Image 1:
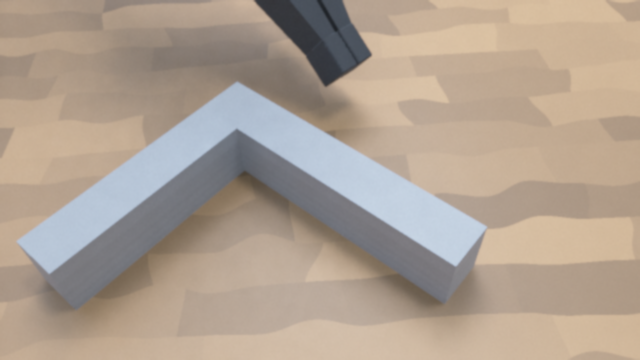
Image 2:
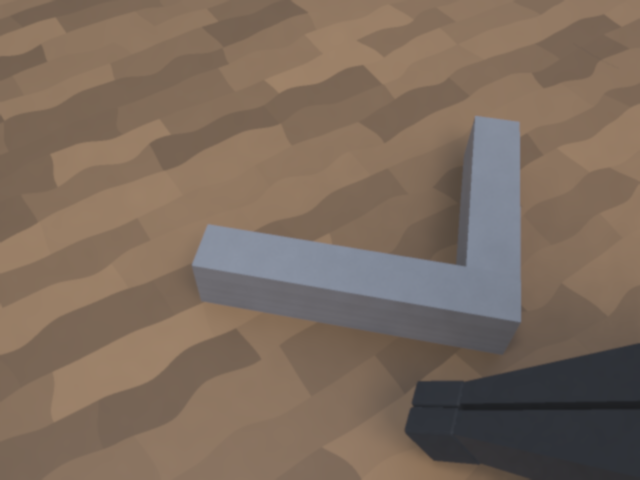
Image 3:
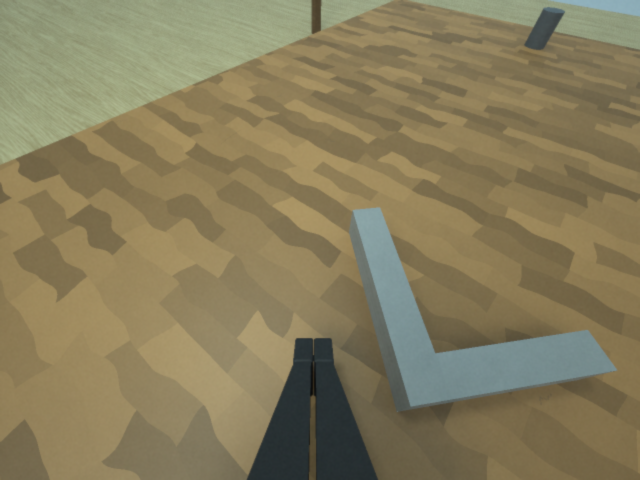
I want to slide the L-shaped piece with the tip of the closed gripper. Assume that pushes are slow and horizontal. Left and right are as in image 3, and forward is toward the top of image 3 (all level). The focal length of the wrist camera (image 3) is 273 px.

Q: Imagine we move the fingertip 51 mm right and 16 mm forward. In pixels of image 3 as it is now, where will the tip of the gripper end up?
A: (418, 321)

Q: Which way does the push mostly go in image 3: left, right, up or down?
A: right

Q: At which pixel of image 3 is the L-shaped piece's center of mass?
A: (433, 321)

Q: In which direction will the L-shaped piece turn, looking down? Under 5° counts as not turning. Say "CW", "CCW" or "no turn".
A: no turn
